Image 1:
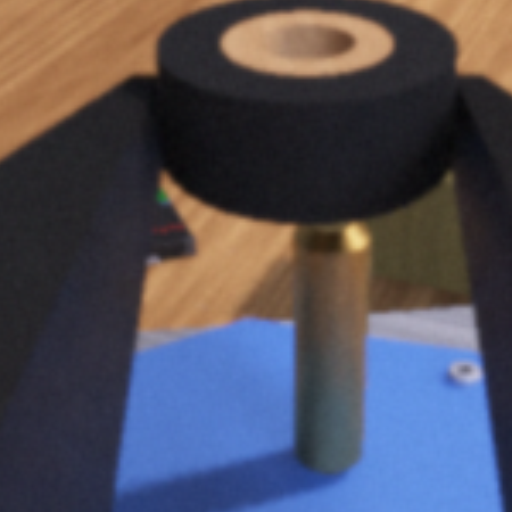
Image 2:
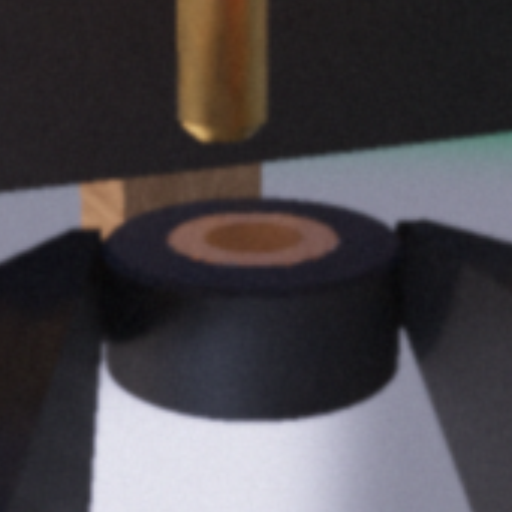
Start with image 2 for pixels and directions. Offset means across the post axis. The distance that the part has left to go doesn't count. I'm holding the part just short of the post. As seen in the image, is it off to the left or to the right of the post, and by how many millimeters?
To the right, 3.3 mm

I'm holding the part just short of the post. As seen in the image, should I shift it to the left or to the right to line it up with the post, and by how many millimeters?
To the left, 3.3 mm

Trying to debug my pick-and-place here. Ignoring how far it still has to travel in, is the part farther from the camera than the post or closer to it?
Closer
